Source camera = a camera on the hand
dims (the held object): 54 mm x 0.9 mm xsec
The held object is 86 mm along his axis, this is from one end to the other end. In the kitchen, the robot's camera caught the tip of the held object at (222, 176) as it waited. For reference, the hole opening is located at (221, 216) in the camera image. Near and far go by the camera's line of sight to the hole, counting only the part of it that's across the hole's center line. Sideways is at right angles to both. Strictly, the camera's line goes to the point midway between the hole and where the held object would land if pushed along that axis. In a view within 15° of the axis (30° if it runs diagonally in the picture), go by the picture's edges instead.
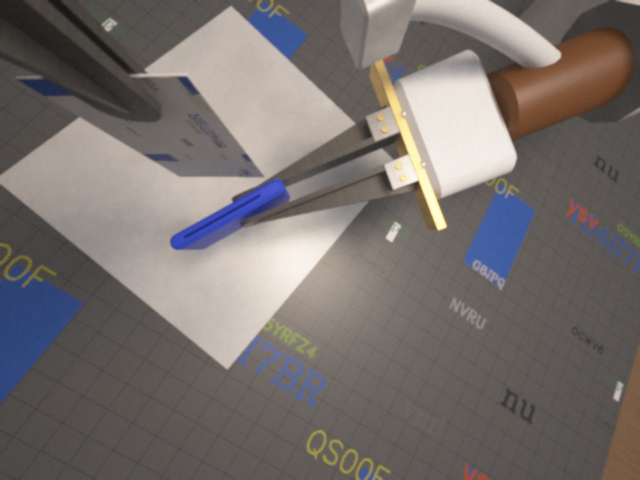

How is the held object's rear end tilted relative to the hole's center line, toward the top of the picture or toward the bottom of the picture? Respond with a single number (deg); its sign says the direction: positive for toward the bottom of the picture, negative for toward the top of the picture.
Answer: -2

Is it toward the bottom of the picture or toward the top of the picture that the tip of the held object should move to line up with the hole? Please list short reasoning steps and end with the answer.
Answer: Tip at (222, 176), hole at (221, 216)
Gap along the axis ≈ 4.8 mm
Pushed straight in, it lands at (224, 178)
Its miss has a component of 35.1 px toward the top of the picture
Scale that way ≈ 1.59 px/mm
Offset = 35.1 / 1.59 = 22.1 mm
So: down

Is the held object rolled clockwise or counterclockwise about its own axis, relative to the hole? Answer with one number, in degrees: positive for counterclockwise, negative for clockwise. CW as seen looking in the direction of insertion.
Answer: -31

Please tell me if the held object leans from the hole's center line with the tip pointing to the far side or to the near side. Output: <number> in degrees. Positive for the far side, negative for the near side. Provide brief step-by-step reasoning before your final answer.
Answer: Tip at (222, 176)
50 mm back along its center line: (172, 135)
If it were straight, that would be at (180, 145)
The difference has a component of 11.6 px to the far side
At about 2.32 px/mm, that's 11.6 / 2.32 = 5.0 mm
Its rear end leans asin(5.0 / 50) = 6° that way, so its tip points to the near side
So: -6

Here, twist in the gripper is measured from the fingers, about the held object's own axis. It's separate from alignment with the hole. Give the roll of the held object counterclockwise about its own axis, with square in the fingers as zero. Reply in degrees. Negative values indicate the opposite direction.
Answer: 0

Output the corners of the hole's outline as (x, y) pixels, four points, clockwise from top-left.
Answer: (184, 236), (257, 195), (258, 197), (185, 237)

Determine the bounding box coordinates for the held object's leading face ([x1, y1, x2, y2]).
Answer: [181, 175, 263, 177]
